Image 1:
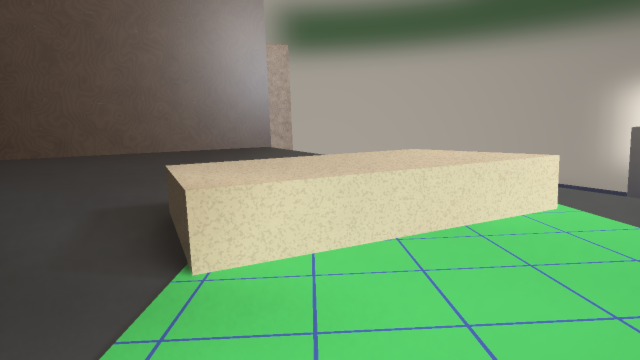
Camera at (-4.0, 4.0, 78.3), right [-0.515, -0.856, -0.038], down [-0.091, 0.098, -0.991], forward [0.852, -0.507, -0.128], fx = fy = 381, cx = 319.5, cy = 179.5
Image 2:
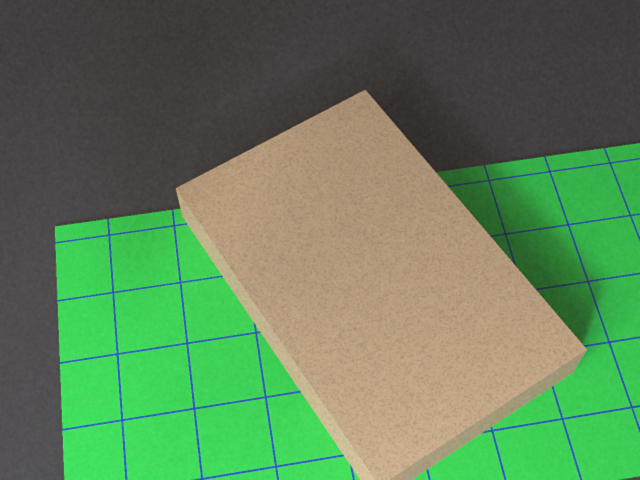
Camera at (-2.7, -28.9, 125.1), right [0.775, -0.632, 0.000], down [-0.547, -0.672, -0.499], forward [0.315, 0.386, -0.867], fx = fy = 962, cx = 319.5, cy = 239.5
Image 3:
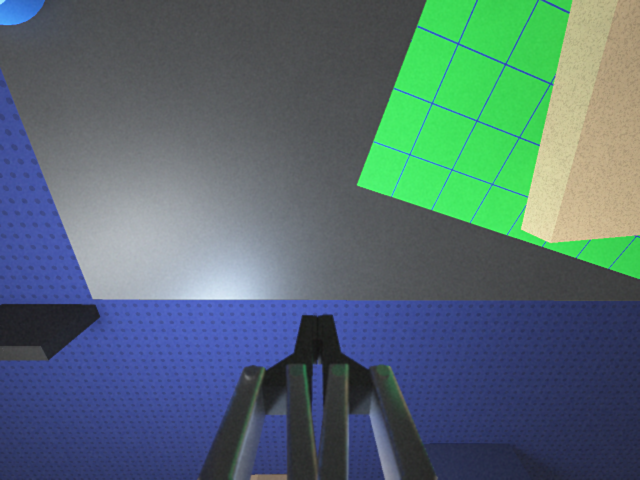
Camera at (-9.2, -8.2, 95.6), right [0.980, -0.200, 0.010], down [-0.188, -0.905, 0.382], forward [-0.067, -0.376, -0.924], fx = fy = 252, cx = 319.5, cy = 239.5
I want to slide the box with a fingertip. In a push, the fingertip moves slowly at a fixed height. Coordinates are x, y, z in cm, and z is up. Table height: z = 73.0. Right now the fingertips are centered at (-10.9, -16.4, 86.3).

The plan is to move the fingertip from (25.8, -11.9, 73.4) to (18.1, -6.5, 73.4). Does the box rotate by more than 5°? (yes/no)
yes
